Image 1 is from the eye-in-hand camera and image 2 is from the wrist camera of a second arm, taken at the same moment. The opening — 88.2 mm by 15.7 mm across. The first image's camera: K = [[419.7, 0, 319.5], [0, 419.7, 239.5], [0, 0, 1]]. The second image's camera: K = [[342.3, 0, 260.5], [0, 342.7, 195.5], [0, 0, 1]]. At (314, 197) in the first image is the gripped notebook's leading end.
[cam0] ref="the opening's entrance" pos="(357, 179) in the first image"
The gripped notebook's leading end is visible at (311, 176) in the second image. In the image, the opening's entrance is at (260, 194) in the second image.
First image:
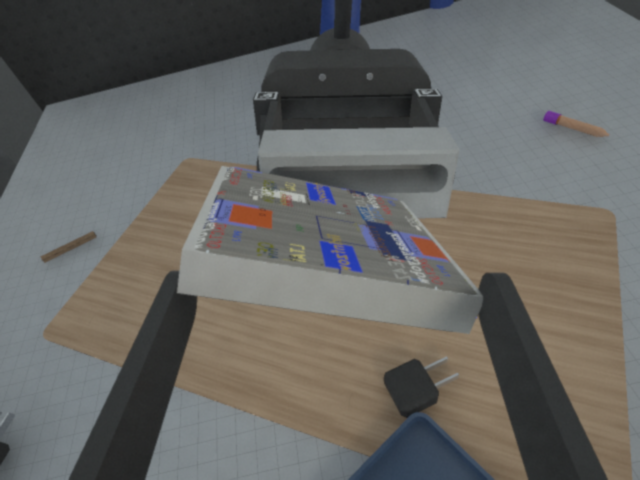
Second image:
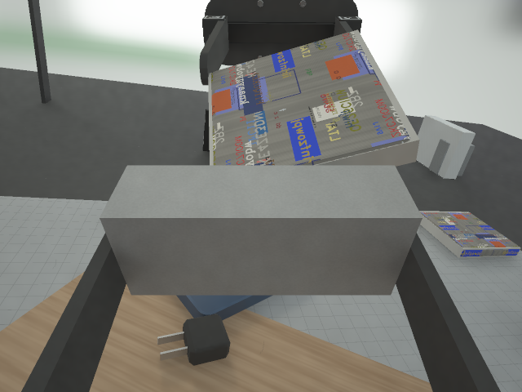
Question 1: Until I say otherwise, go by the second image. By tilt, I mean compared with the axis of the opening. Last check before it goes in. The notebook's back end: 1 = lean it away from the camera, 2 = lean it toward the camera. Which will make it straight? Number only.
1
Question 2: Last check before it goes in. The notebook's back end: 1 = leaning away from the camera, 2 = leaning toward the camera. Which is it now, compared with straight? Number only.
2
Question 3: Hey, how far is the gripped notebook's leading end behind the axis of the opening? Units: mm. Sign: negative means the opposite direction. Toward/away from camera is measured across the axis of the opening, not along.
4
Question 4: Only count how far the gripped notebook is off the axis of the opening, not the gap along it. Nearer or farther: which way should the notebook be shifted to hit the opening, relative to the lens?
Nearer
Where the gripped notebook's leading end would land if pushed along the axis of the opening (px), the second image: (315, 197)
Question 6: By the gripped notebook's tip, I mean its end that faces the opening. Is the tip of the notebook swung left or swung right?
It's swung right.
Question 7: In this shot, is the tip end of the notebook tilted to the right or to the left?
It's tilted to the right.
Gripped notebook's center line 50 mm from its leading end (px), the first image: (325, 241)
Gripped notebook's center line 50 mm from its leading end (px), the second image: (292, 102)
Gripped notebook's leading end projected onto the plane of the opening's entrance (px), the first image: (314, 183)
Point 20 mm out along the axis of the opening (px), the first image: (360, 201)
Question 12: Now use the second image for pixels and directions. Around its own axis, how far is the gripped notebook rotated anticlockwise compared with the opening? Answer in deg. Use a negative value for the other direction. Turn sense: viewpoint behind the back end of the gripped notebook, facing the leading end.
-15
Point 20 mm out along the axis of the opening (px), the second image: (260, 165)
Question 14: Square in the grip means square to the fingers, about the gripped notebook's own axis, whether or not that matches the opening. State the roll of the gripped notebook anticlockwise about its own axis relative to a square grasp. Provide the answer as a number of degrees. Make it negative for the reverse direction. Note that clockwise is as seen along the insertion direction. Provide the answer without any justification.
-14
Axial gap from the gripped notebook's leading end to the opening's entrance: 14 mm
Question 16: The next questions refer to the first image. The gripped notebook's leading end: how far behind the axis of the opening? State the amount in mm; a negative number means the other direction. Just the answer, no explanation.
0
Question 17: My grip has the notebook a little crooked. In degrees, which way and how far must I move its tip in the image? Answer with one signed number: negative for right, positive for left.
-7°
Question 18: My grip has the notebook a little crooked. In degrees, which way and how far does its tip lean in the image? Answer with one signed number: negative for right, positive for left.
7°
